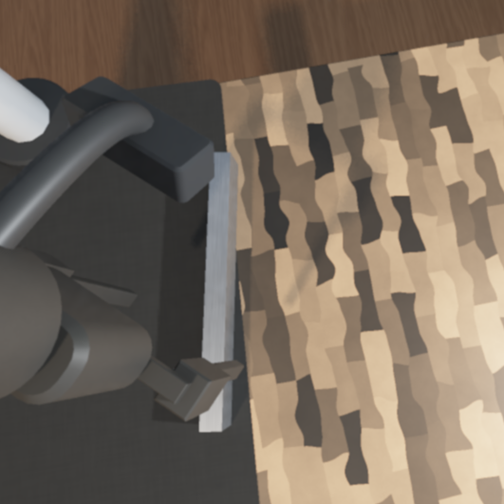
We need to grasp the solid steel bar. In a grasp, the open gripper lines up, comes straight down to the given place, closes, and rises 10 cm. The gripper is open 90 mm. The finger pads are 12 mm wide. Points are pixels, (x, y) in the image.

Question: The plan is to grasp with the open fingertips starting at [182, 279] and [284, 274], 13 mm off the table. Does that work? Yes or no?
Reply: Yes
